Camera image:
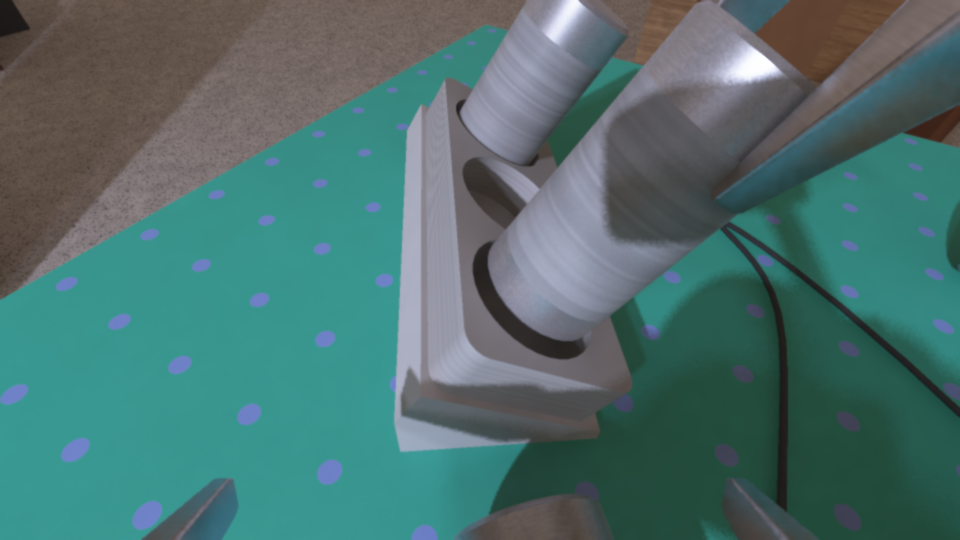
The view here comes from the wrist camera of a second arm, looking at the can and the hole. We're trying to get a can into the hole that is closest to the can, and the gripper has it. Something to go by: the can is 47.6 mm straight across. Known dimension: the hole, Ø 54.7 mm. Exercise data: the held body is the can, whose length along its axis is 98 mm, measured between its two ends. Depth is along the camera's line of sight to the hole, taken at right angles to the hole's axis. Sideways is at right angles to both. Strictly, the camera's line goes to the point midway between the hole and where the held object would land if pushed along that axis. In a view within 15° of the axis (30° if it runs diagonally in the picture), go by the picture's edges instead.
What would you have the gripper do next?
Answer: It's lined up and straight, so slide it straight in.

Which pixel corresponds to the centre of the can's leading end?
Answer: (538, 289)

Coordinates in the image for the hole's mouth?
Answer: (534, 294)

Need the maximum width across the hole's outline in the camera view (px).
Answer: 147

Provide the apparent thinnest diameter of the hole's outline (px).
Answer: 82

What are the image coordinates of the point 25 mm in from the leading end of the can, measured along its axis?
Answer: (581, 246)

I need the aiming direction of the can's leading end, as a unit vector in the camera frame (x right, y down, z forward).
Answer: [-0.53, 0.61, 0.59]

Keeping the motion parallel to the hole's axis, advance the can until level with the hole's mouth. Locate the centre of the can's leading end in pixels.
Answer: (535, 291)
